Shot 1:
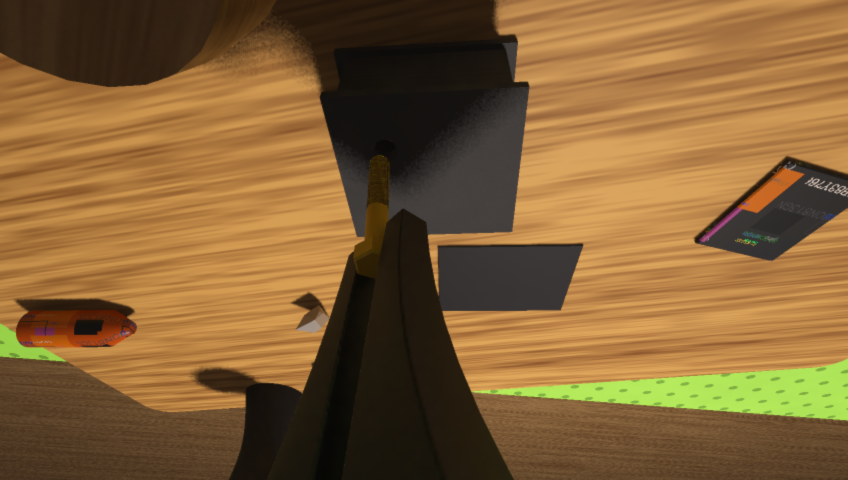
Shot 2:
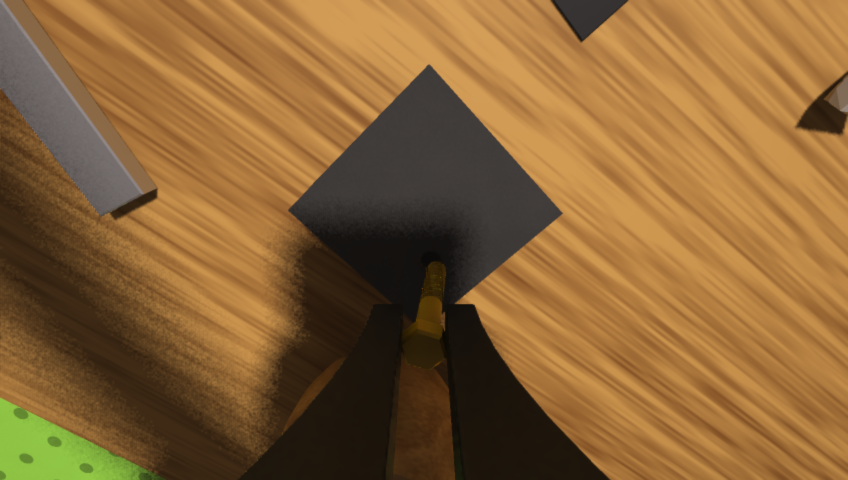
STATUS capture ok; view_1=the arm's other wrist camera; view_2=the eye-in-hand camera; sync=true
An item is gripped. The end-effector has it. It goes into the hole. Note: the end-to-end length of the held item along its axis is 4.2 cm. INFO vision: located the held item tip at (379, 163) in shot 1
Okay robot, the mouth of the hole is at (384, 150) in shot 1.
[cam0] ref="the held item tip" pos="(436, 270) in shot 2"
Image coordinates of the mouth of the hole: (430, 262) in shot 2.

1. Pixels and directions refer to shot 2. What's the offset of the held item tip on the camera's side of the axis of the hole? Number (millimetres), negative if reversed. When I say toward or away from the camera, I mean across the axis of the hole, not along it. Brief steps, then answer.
Shot 2: tip at (436, 270), hole at (430, 262)
Shot 1: tip at (379, 163), hole at (384, 150)
Let g be the gap along the axis, d the offset away from shot 2's camera, and s the offset to the right in shot 2
s ≈ 1.6 mm
In shot 2 it looks 2.3 mm out along the axis: 0.41 g + 0.91 d - 0.01 s = 2.3
In shot 1 it looks 4.0 mm out along the axis: 0.61 g - 0.37 d + 0.7 s = 4.0
Solving: g = 4.9 mm, d = 0.3 mm
Answer: -0.3
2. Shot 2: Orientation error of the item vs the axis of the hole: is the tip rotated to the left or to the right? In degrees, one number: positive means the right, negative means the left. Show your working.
Tip at (436, 270)
30 mm back along its center line: (427, 323)
If it were straight, that would be at (439, 323)
The difference has a component of 12.0 px to the left
At about 4.23 px/mm, that's 12.0 / 4.23 = 2.8 mm
Its rear end leans asin(2.8 / 30) = 5° that way, so its tip points to the right
Answer: 5
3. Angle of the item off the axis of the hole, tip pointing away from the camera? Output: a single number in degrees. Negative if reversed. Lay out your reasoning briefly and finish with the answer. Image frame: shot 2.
If it were straight, the item would be seen about 25° from end-on
It's seen about 25° from end-on
Its rear end leans 25 - 25 = 0°
Answer: 0
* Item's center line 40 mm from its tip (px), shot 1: (375, 261)
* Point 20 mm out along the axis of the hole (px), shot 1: (379, 195)
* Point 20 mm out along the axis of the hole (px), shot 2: (432, 293)
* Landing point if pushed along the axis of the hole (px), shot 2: (436, 263)
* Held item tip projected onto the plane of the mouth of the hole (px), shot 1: (381, 153)
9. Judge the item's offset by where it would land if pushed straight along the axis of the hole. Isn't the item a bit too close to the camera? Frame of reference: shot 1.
No
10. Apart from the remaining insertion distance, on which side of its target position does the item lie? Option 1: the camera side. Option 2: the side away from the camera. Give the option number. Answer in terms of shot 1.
2
